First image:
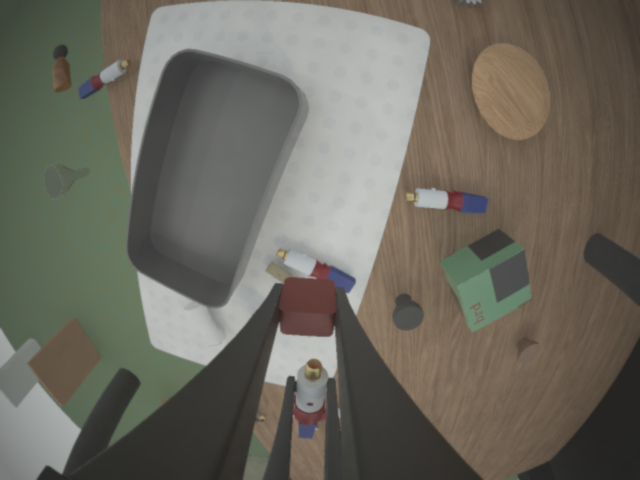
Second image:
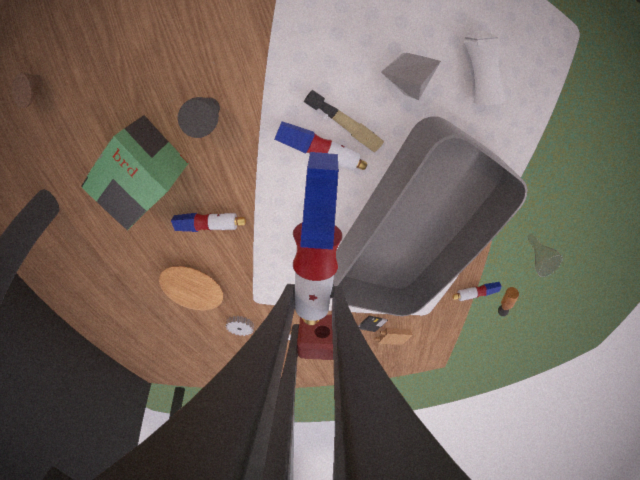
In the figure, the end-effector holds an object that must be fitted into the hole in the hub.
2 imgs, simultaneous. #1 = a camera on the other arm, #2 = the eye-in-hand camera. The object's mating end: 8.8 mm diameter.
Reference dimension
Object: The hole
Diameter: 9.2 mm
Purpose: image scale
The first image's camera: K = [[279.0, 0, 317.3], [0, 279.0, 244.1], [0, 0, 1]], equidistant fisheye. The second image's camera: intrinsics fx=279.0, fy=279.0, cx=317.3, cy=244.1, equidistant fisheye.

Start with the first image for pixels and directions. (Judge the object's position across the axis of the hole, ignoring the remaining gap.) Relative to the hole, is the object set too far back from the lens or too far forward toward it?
Too far forward toward the lens, 7 mm.
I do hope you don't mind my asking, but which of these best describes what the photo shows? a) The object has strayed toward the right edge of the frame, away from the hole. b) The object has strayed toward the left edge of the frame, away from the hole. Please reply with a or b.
a
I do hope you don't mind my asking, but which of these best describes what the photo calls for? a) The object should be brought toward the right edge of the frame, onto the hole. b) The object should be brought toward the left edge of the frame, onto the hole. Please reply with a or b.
b
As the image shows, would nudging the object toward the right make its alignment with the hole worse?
Yes
